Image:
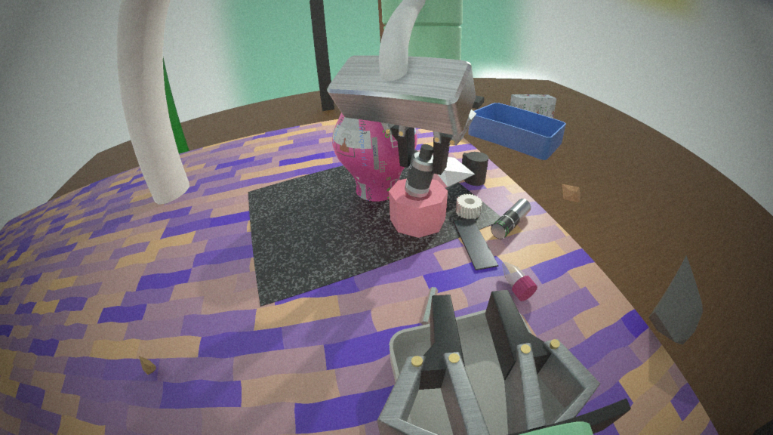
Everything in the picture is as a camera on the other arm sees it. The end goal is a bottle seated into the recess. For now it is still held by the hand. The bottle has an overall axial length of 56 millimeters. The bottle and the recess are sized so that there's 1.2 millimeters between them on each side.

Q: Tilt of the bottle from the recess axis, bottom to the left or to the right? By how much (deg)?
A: 12° left
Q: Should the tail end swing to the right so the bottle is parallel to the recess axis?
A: no
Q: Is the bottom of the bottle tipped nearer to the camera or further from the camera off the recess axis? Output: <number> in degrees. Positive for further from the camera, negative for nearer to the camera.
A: 3
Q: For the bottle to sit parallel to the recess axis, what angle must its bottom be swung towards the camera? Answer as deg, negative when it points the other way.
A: 3
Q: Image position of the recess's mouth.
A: [417, 192]
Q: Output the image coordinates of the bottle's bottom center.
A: [415, 191]
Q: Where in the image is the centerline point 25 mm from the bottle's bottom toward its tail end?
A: [420, 172]
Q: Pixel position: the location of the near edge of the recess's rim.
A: [417, 200]
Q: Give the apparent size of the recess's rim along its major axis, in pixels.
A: 25
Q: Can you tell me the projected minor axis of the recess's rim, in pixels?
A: 14
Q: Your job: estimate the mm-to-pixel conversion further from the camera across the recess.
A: 0.5
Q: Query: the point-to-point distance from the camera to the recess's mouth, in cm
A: 33.9 cm
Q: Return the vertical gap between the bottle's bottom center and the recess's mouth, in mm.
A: 4.4
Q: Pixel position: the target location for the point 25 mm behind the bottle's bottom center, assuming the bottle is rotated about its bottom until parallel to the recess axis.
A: [416, 171]
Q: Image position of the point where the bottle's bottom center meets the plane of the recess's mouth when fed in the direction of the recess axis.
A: [415, 194]
